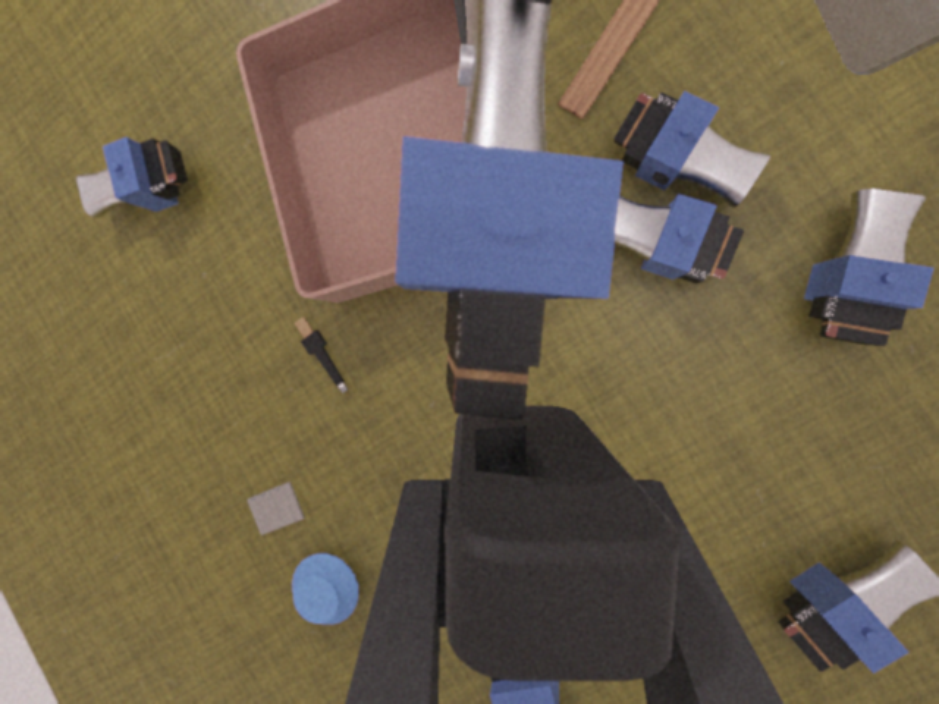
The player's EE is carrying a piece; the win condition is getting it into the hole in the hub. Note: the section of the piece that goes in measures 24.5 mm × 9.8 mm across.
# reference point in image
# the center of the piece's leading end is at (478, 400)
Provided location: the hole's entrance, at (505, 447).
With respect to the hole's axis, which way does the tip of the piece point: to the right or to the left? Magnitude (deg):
4 degrees left
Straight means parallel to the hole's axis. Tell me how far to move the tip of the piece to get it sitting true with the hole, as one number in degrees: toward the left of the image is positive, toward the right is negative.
-4°
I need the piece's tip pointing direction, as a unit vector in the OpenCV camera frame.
[-0.07, 0.99, 0.11]
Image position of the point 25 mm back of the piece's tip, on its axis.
(489, 247)
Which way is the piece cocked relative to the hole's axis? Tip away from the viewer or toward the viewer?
Toward
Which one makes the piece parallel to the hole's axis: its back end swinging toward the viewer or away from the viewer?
Toward
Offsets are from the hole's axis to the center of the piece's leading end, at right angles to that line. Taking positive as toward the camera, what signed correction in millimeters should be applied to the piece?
-4.3 mm
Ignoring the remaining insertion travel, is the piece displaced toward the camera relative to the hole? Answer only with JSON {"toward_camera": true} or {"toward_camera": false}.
{"toward_camera": true}
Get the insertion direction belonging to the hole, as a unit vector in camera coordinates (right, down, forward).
[0.00, 0.99, 0.14]
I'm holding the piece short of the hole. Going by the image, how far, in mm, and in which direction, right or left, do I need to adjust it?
4.7 mm, right
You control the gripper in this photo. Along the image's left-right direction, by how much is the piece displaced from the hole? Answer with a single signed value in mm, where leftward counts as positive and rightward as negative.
+4.7 mm
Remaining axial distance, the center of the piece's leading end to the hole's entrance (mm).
9.7 mm
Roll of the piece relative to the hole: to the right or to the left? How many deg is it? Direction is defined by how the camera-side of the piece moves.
6 degrees right
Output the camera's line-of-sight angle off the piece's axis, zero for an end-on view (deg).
77
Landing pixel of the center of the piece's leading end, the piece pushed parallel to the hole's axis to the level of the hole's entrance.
(478, 456)
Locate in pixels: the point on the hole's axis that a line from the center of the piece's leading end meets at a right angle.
(505, 394)
